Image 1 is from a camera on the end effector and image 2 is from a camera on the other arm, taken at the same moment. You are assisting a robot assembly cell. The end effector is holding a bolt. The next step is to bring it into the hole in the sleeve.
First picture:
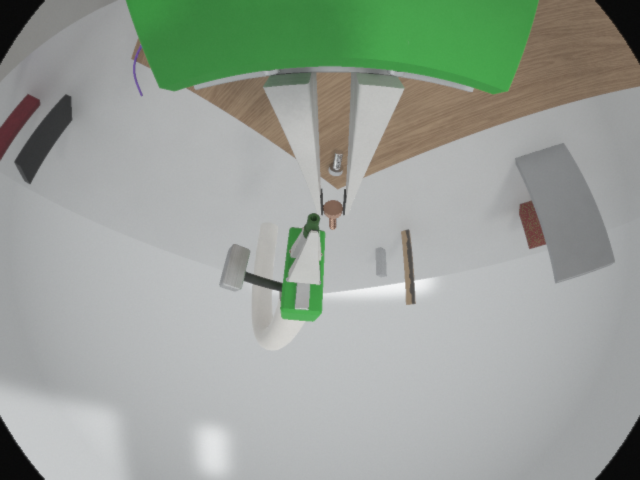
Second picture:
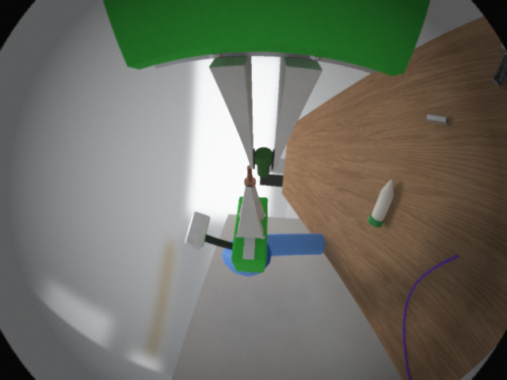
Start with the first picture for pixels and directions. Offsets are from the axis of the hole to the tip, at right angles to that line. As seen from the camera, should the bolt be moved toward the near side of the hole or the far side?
far

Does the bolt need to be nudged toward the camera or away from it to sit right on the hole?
Away from it

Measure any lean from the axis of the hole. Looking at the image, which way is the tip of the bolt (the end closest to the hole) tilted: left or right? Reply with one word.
right

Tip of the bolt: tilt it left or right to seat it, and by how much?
Left by 10°
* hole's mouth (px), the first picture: (313, 218)
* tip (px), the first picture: (332, 227)
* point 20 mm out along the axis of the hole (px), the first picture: (317, 201)
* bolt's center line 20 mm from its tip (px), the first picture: (333, 209)
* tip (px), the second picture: (249, 166)
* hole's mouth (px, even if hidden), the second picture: (263, 172)
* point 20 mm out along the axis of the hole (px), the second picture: (262, 185)
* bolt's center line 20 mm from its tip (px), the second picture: (250, 181)
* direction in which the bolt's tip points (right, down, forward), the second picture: [-0.01, -0.62, -0.78]
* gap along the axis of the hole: 10.1 mm
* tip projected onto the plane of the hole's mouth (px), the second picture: (249, 159)
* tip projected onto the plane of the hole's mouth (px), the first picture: (330, 234)
